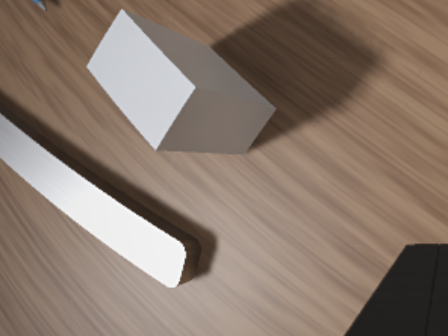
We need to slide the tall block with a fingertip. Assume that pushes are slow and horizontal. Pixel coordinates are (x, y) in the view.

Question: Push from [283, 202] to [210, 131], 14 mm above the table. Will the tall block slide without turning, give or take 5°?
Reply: No.
